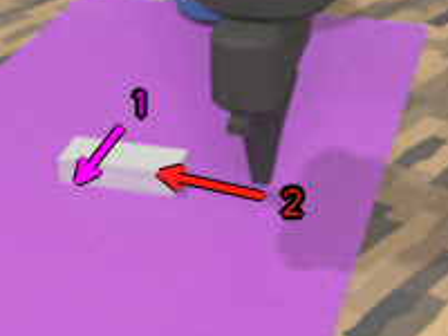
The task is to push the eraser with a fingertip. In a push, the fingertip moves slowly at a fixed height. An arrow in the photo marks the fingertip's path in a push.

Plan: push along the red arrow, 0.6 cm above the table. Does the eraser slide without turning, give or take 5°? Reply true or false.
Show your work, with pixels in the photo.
The push goes from (260, 195) to (161, 173).
In the photo, it goes mostly left.
The center of mass is at (123, 165).
The push's line passes through the center of mass.
Pushing left, through the center of mass, slides it with almost no turn.
Answer: true
